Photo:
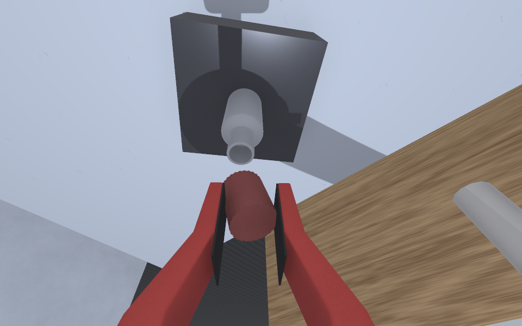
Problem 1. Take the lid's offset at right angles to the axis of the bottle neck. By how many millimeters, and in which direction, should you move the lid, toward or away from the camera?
7.7 mm toward the camera
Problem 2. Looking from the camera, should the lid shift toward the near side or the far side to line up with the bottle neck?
Near side
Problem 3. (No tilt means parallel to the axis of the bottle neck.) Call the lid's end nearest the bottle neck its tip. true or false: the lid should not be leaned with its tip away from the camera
true
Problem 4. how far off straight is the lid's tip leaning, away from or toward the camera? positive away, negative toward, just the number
+8°
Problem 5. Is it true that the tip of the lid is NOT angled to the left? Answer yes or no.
no
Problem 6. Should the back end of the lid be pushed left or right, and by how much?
Left, 13°
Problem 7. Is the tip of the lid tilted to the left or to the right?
The tip is tilted to the left.
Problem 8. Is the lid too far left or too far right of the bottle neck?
right
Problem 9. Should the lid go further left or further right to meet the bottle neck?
left
